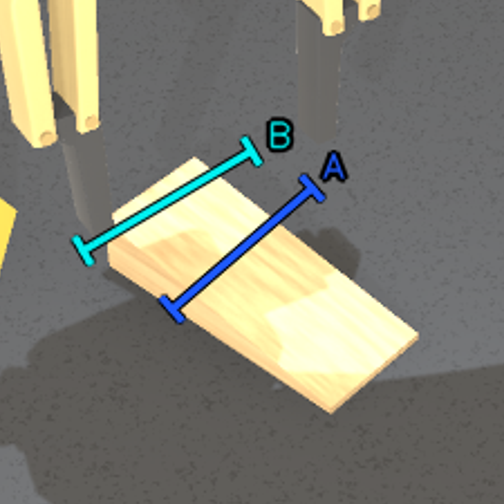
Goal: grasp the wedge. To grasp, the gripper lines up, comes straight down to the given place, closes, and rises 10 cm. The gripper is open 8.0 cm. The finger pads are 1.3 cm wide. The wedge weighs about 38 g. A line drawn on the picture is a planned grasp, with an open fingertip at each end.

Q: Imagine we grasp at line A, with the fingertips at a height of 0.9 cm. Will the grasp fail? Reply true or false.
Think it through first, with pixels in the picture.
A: Open fingertips: [172, 309] and [312, 188]
Way in: clear.
The fingers overlap it by 0.8 cm from their tips.
Width at the pads: 4.6 cm
Once gripped, the pads press on it head-on.
Weight: about 38 g
Center of mass: [231, 268], 0.3 cm horizontally from the middle of where it's gripped
The pads can hold that.
Answer: false
